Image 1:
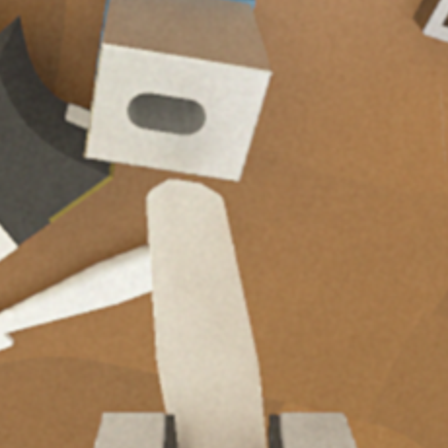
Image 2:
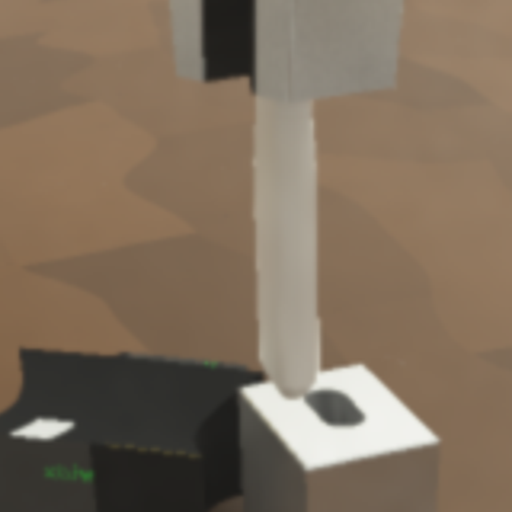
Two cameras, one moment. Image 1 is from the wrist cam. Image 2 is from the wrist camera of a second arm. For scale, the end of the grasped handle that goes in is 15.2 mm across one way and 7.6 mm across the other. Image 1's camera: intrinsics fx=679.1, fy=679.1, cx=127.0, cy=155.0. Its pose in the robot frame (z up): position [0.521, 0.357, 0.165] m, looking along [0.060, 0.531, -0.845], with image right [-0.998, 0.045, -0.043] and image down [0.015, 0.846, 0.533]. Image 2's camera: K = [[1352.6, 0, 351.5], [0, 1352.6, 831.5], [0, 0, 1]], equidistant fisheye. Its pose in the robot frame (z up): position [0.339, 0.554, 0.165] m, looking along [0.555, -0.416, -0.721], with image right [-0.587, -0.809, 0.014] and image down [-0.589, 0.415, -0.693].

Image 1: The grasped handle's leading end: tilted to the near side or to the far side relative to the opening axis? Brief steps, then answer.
If it were straight, the grasped handle would be seen about 35° from end-on
It's seen about 38° from end-on
Its tail end leans 38 - 35 = 3° to the far side, so its leading end points to the near side
Answer: Near side

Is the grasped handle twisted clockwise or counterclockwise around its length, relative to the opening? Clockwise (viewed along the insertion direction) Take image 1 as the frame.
Clockwise

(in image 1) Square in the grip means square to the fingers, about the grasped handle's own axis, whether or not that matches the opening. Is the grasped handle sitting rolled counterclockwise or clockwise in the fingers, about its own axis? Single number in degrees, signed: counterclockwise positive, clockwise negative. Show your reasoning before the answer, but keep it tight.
Across its leading end, its midline runs from (161, 187) to (205, 194)
Square in the fingers, that would run from (160, 192) to (206, 188)
So it's rolled about 18° clockwise
Answer: -18

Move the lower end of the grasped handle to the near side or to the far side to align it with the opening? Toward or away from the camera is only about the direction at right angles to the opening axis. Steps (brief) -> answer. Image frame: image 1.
Image 1: leading end at (183, 190), opening at (166, 114)
Image 2: leading end at (288, 387), opening at (334, 407)
Let g be the gap along the axis, d the offset away from image 1's camera, and s the offset to the right in image 1
s ≈ 2.9 mm
In image 1 it looks 15.2 mm out along the axis: 0.48 g + 0.88 d - 0.02 s = 15.2
In image 2 it looks 3.7 mm out along the axis: 0.88 g - 0.28 d - 0.38 s = 3.7
Solving: g = 9.4 mm, d = 12.2 mm
Answer: Near side

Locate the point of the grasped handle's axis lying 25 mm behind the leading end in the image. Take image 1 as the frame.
(196, 281)

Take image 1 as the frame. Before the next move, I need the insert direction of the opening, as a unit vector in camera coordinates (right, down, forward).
[0.04, -0.53, 0.84]

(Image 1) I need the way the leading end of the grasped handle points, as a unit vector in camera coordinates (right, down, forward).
[-0.02, -0.57, 0.82]

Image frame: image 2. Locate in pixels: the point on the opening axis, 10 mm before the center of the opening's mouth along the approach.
(335, 360)

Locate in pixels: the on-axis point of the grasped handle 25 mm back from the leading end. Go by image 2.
(286, 261)

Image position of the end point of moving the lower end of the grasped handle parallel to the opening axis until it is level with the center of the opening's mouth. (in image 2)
(289, 432)

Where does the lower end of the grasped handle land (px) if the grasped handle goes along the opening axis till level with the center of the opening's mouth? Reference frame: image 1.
(182, 164)
